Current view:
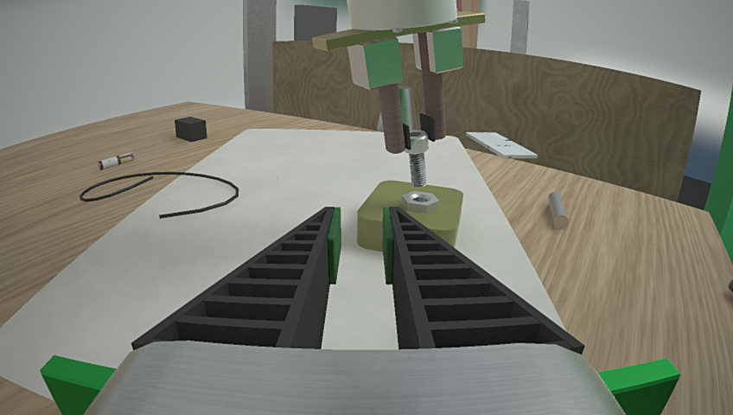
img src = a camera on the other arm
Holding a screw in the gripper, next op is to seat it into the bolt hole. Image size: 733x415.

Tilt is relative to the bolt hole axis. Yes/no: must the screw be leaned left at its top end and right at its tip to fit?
no

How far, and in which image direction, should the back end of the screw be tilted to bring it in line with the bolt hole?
8° to the right

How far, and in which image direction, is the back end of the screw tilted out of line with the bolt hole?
8° to the left

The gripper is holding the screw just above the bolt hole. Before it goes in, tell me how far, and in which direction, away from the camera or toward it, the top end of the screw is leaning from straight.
10 degrees, toward the camera

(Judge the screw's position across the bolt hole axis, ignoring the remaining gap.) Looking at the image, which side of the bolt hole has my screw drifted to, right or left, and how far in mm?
Left, 1.6 mm
